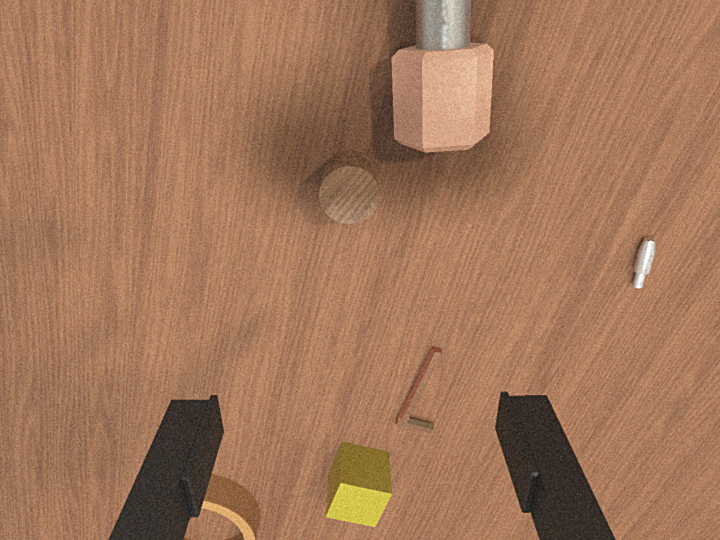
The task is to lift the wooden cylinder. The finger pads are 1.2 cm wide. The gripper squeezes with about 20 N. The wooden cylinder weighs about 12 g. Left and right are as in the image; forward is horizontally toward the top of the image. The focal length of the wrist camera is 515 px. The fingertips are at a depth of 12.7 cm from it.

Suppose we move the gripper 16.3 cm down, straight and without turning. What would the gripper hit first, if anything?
Nothing
